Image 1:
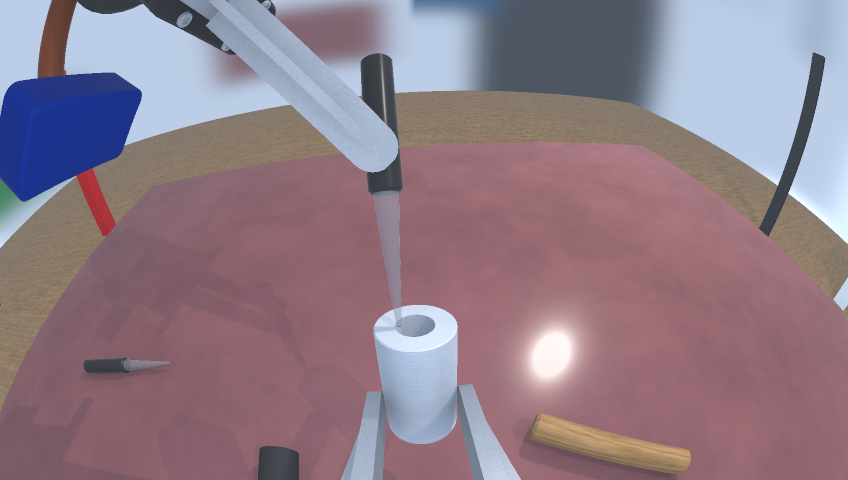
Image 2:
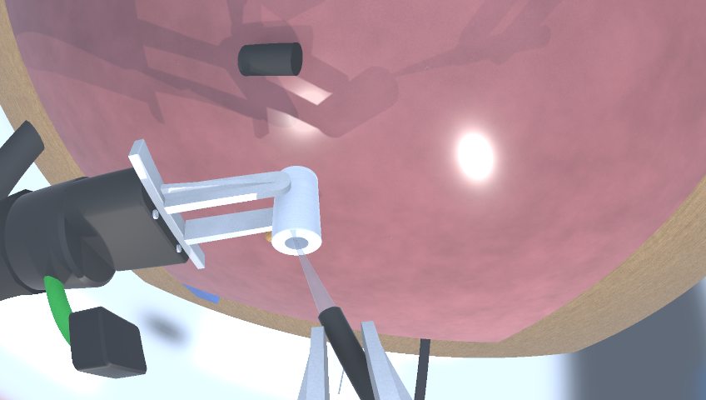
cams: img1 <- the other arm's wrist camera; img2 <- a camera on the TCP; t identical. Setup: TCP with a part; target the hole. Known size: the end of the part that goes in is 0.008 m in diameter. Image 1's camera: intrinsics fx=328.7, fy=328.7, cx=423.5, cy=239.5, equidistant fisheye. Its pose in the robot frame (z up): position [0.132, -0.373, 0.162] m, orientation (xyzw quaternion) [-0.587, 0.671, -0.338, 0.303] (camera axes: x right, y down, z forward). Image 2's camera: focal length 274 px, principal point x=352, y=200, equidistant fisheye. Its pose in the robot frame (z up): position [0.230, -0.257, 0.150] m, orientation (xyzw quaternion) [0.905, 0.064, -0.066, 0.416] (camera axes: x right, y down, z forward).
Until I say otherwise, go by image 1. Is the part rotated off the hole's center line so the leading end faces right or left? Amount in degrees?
right, 1 degree
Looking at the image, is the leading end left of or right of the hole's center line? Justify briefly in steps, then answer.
Leading end at x=399, y=326, hole at x=415, y=325
Gap along the axis ≈ 0.4 mm
Pushed straight in, it lands at x=399, y=327
Its miss has a component of 15.7 px left
Scale that way ≈ 3.26 px/mm
Offset = 15.7 / 3.26 = 4.8 mm
Final answer: left
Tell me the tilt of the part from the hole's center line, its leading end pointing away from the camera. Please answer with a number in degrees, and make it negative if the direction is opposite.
-20
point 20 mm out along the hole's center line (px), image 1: x=410, y=265
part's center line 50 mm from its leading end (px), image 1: x=383, y=163
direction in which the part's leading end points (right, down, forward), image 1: [0.10, 1.00, -0.01]
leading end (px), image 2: x=294, y=239
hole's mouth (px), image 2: x=296, y=243
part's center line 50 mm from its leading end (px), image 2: x=337, y=330
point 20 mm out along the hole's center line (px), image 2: x=297, y=279
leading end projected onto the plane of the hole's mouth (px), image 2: x=294, y=238
